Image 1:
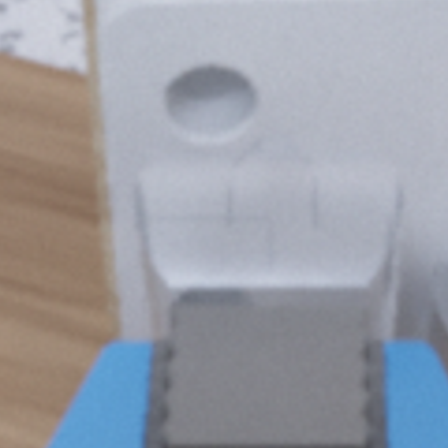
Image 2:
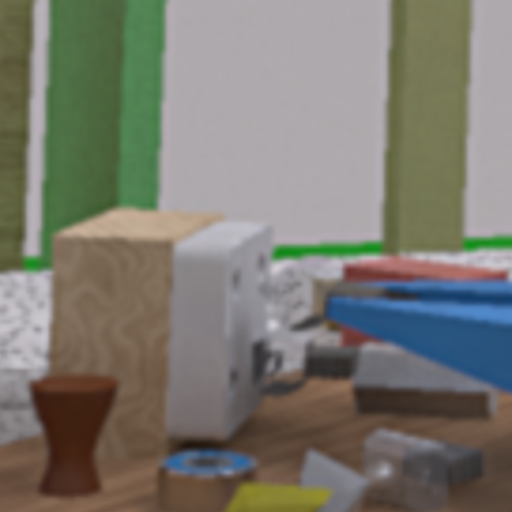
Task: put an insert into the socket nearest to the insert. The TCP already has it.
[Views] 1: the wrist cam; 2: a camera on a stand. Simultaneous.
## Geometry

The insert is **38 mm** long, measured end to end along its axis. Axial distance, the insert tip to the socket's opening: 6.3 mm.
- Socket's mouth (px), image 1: [210, 105]
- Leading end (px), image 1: [273, 149]
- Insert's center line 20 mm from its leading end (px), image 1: [270, 306]
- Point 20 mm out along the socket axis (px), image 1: [225, 238]
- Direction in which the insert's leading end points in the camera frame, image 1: [0.00, -0.84, 0.55]
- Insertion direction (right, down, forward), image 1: [-0.11, -0.77, 0.63]
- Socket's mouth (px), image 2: [236, 283]
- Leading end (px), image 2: [261, 284]
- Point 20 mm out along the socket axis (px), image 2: [302, 286]
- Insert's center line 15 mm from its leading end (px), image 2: [308, 292]
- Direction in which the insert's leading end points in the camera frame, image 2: [-0.98, -0.14, 0.14]
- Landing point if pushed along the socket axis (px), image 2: [240, 283]
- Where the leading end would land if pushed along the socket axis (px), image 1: [267, 109]

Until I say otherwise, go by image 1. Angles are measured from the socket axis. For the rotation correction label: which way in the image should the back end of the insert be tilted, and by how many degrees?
Right, 7°

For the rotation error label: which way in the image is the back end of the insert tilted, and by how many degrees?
Left, 7°

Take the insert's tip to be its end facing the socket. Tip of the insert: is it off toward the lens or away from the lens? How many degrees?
Toward the lens, 6°

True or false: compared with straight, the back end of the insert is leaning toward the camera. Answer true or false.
false

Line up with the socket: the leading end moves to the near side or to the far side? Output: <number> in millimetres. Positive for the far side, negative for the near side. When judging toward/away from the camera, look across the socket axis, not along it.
-1.5

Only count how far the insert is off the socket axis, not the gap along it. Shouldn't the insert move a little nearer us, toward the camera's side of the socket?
Yes
